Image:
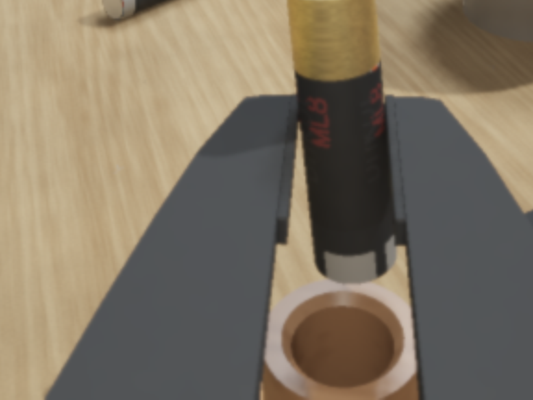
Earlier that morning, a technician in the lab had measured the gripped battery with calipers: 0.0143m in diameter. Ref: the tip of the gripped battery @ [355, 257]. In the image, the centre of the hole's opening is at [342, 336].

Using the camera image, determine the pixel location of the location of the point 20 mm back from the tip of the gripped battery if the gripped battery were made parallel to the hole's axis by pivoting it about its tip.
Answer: [357, 154]

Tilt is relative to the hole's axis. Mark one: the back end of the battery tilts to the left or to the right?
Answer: left

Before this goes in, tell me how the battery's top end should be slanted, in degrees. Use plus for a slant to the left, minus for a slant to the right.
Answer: -5°

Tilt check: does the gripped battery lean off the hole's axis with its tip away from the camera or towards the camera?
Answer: towards

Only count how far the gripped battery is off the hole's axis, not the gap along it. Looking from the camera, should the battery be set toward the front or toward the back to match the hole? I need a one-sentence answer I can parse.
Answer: It should be set toward the front.

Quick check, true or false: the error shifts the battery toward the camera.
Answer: False

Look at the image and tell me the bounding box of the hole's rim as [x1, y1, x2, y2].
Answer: [291, 298, 394, 379]

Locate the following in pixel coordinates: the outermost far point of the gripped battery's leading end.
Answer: [355, 231]

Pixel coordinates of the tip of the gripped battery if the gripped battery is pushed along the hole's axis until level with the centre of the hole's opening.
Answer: [355, 294]
